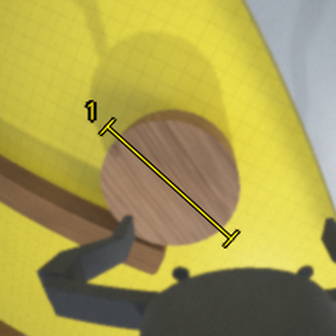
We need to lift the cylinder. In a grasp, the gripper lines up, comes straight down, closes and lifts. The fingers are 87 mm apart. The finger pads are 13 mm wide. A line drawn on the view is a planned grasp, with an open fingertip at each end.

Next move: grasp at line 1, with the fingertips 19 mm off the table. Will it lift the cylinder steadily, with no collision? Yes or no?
Yes
